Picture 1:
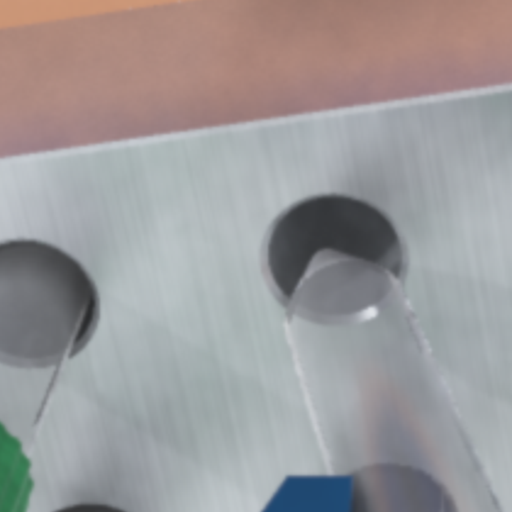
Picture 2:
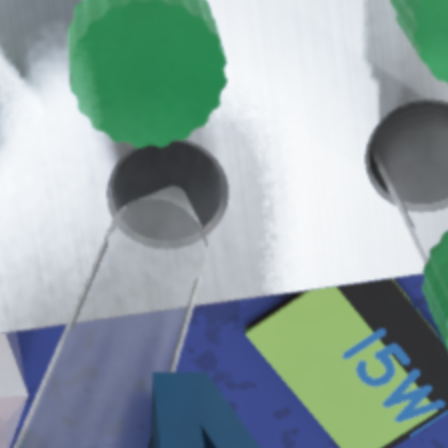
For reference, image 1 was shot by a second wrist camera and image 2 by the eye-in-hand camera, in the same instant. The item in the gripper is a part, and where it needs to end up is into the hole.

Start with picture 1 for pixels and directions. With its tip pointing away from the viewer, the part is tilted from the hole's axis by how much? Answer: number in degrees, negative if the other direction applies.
+4
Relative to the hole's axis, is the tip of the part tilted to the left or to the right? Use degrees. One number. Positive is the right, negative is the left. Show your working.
Tip at (325, 262)
30 mm back along its center line: (398, 453)
If it were straight, that would be at (294, 475)
The difference has a component of 99.9 px to the right
At about 13.12 px/mm, that's 99.9 / 13.12 = 7.6 mm
Its rear end leans asin(7.6 / 30) = 15° that way, so its tip points to the left
Final answer: -15
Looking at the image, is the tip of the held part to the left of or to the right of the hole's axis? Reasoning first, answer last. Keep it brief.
Tip at (325, 262), hole at (334, 260)
Gap along the axis ≈ 0.5 mm
Pushed straight in, it lands at (326, 259)
Its miss has a component of 8.3 px to the left
Scale that way ≈ 10.68 px/mm
Offset = 8.3 / 10.68 = 0.8 mm
Final answer: left
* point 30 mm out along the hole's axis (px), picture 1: (304, 471)
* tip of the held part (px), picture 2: (174, 197)
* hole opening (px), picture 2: (167, 194)
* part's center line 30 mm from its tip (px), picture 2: (115, 362)
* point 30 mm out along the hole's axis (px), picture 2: (192, 354)
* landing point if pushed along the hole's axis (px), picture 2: (174, 194)
